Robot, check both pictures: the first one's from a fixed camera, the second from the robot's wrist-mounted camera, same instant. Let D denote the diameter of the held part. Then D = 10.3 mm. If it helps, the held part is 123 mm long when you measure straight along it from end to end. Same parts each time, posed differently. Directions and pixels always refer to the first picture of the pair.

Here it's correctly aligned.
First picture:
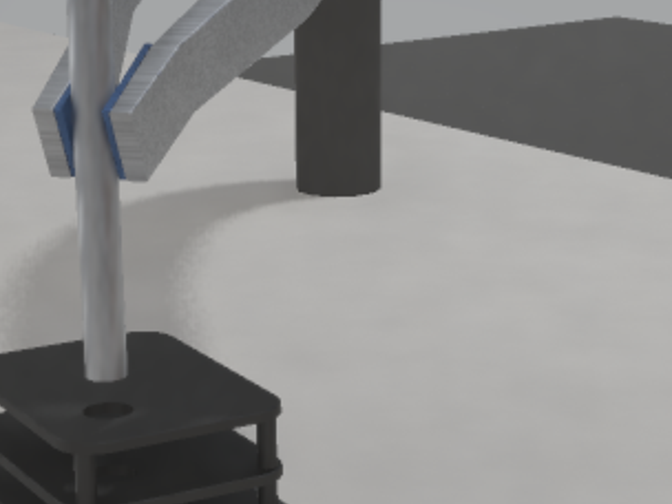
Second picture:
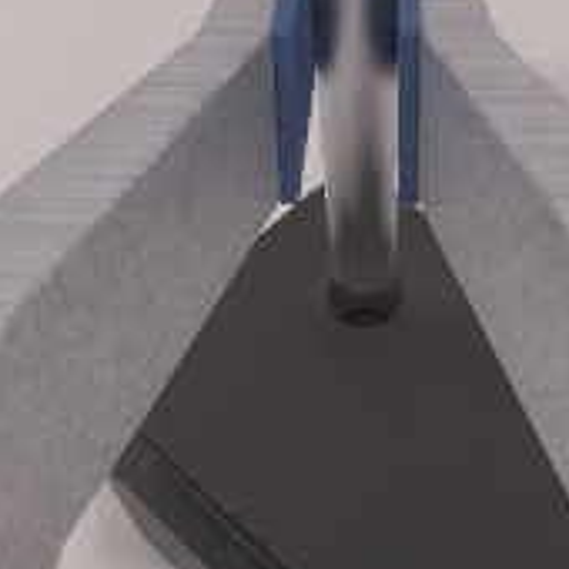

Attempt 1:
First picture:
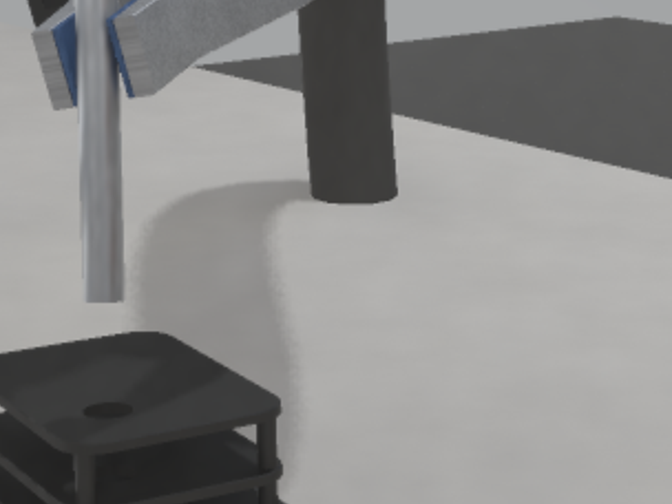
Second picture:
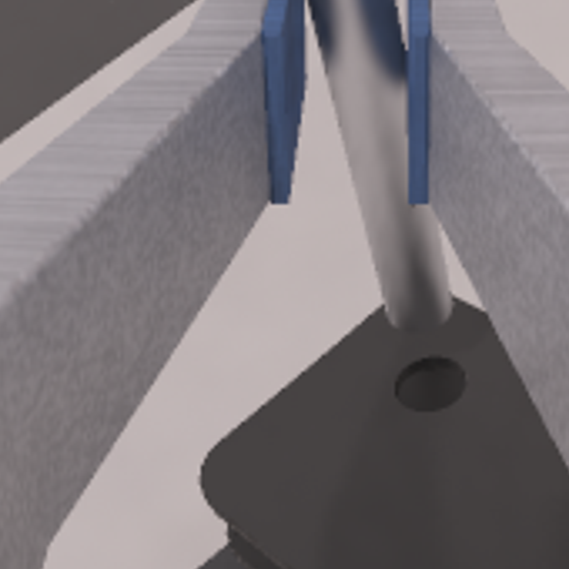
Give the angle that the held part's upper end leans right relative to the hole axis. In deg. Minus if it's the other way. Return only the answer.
1

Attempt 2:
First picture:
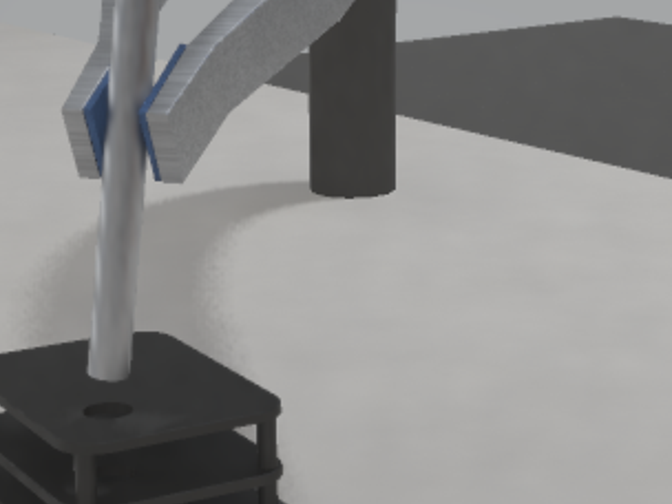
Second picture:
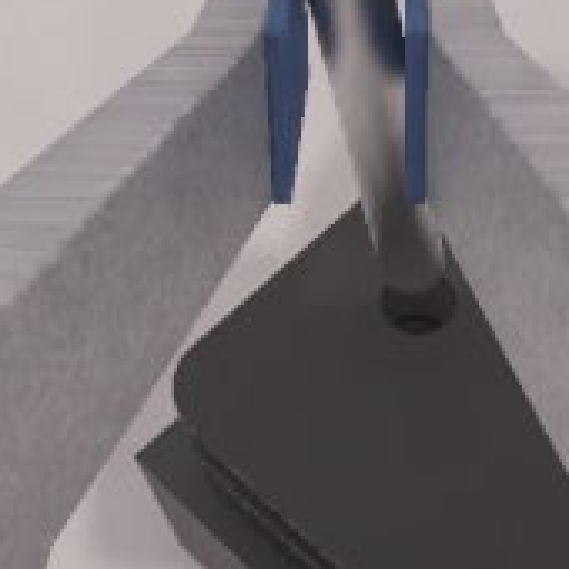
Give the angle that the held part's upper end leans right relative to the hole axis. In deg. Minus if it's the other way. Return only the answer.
7

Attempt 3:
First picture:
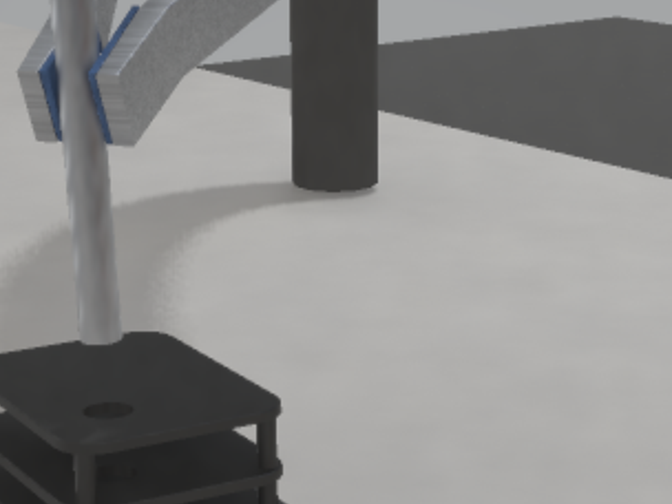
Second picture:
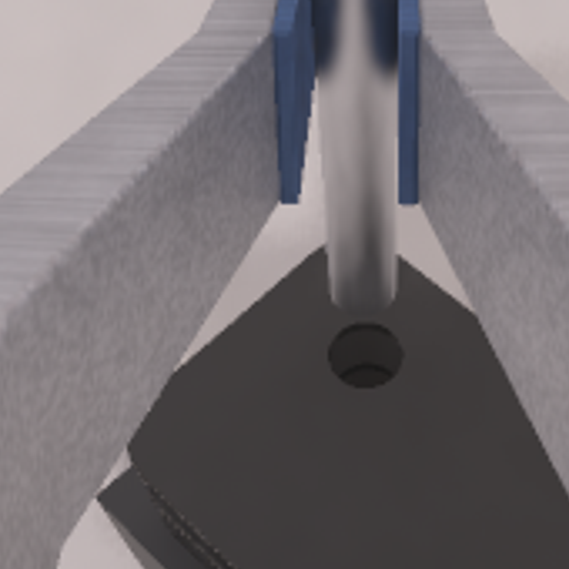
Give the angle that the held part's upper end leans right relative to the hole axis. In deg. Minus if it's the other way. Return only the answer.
-2

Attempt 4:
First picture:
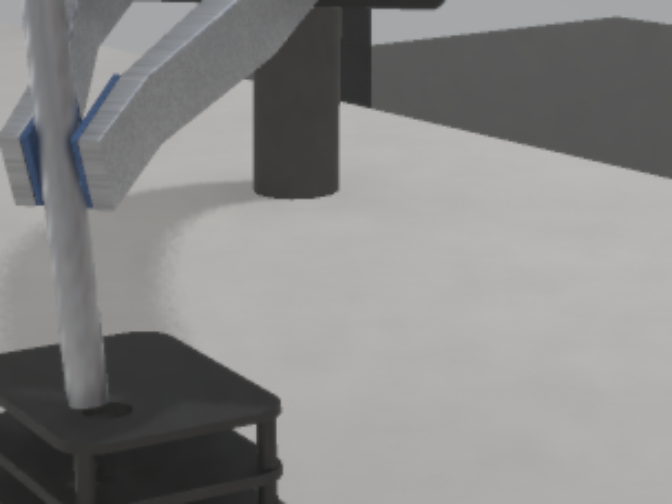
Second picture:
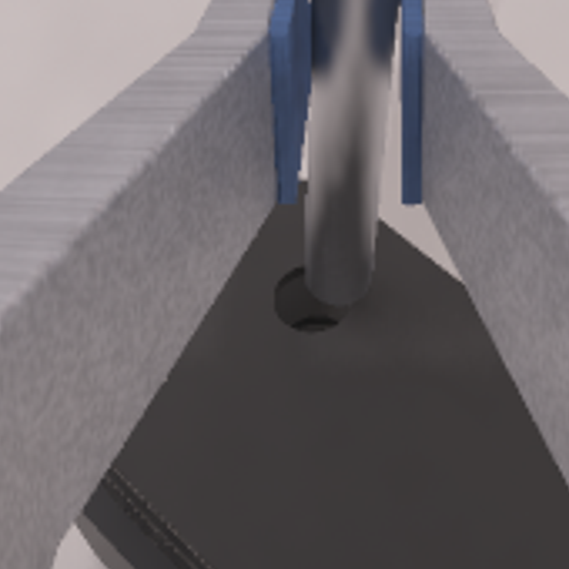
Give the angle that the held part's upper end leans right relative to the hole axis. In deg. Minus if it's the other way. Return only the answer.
-3
